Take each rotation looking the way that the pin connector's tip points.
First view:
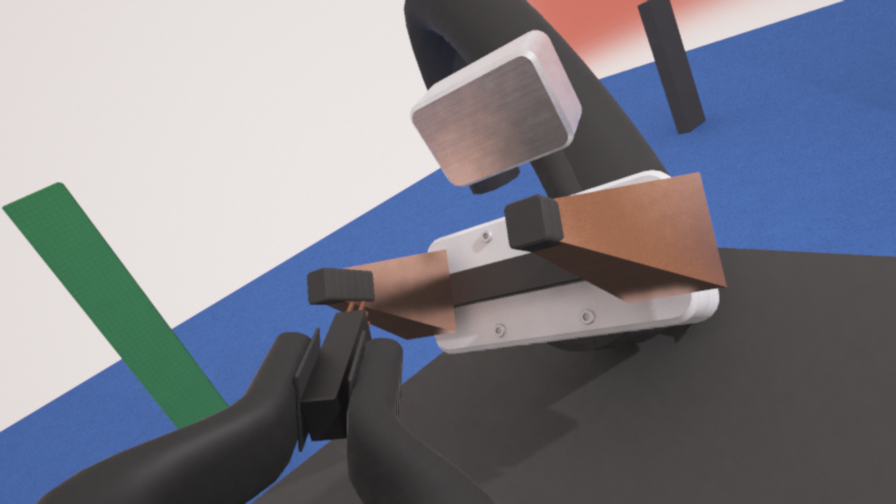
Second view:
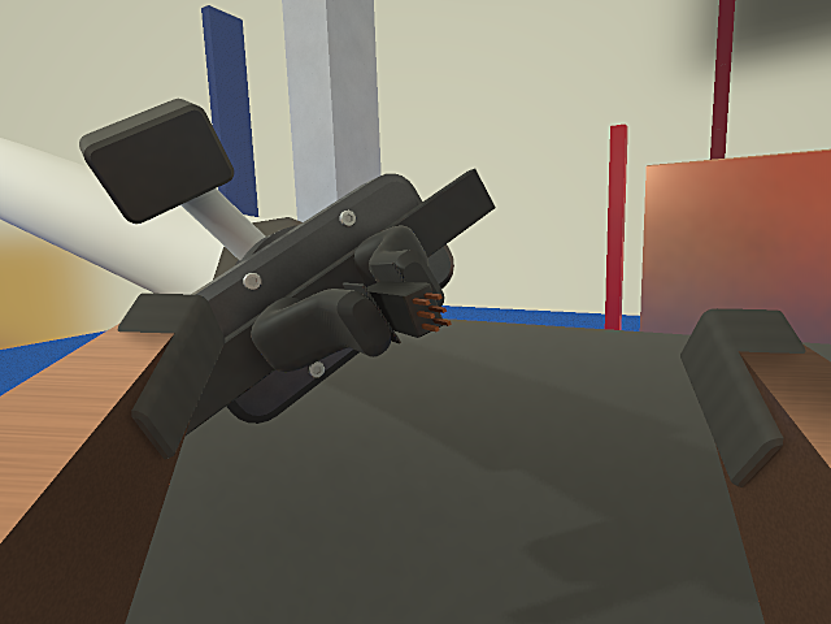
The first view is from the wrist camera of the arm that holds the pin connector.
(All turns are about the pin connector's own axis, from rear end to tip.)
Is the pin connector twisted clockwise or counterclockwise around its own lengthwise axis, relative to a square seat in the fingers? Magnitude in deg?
12.1° counterclockwise
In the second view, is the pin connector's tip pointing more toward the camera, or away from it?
toward
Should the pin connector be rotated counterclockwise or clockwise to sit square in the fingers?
clockwise
